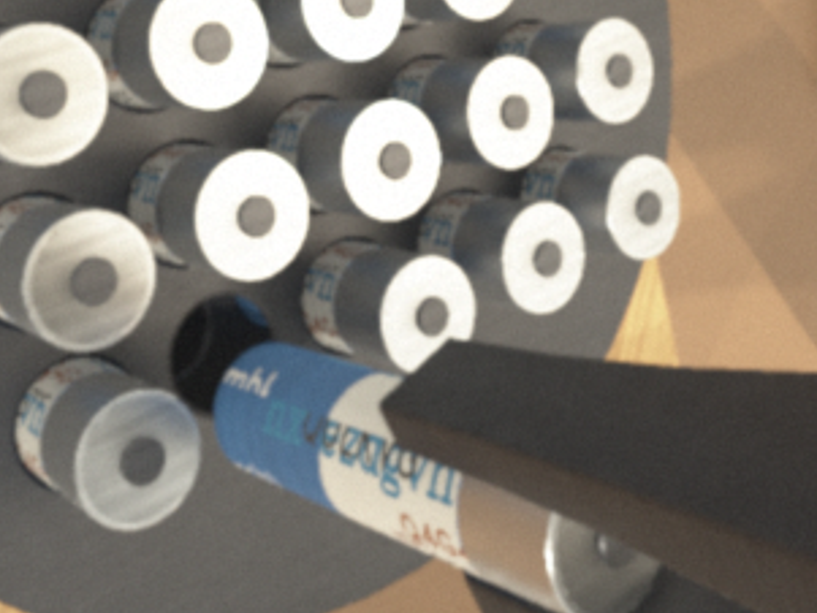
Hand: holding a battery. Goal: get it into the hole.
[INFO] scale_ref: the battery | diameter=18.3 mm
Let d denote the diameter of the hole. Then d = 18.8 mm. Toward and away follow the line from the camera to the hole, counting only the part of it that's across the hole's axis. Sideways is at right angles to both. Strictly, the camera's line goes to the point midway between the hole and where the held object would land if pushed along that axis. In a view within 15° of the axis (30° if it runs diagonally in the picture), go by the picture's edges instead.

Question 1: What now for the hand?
Move the battery 4.7 mm toward the top of the picture and 1.5 mm further from the camera. Then slide it straight in.

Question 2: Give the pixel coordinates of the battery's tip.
(267, 406)

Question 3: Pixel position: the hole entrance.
(225, 354)

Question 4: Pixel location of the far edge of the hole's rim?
(270, 373)

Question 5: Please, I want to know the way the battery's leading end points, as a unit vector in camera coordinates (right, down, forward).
[-0.58, 0.05, 0.81]

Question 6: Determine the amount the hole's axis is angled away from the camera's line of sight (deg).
31°

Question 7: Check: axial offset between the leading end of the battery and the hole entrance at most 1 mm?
no

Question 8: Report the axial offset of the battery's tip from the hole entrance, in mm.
19.1 mm

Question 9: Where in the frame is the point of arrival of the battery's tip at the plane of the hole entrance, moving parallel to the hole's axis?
(206, 380)

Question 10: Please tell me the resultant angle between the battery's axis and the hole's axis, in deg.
3°
